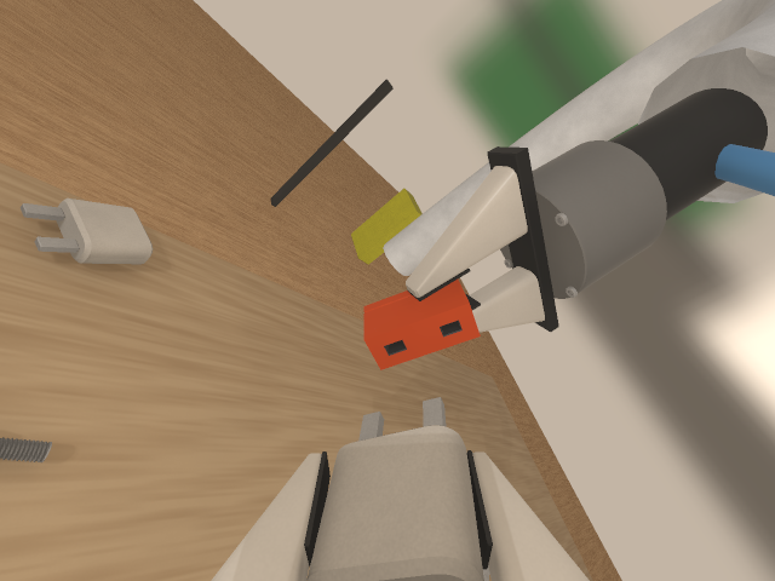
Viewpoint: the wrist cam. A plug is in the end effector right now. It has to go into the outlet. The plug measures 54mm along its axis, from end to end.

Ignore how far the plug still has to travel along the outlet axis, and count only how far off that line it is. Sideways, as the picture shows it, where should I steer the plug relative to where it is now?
Further right

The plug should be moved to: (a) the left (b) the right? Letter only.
b

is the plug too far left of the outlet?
yes

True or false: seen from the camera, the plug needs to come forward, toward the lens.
True

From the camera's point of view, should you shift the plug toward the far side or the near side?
The near side

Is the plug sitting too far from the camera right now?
Yes

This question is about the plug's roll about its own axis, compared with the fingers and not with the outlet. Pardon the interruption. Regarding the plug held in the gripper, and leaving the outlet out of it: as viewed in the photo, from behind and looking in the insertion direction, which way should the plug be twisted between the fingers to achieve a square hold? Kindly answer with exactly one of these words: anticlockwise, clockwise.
clockwise

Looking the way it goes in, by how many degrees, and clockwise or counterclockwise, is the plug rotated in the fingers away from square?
It's rotated 20.7° counterclockwise away from square.

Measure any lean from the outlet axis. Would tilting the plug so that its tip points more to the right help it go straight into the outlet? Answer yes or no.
no

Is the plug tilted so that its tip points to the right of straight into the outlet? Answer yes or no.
yes

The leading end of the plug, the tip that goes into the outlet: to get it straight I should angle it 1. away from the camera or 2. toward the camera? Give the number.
2
